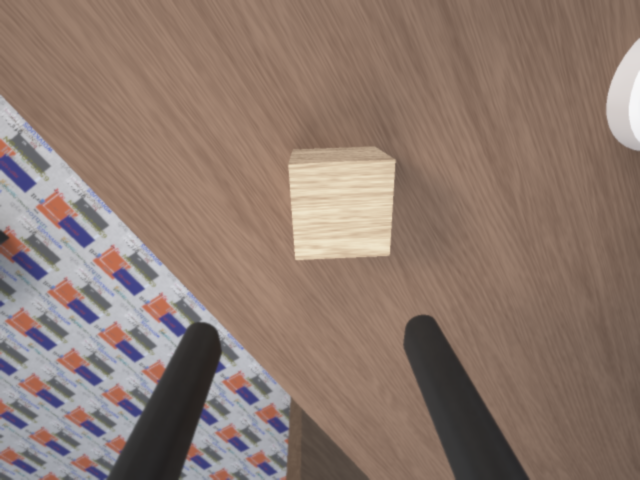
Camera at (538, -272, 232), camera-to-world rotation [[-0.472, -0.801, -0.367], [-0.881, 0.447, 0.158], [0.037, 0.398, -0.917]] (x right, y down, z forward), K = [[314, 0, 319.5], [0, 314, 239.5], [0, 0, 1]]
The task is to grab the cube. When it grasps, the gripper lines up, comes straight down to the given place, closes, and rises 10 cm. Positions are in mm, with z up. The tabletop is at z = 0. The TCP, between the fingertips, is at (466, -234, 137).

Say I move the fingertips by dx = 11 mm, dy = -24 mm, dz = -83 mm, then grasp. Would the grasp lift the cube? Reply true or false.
true

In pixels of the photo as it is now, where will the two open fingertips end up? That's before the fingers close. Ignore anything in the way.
(279, 214) and (394, 211)

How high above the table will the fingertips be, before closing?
54 mm
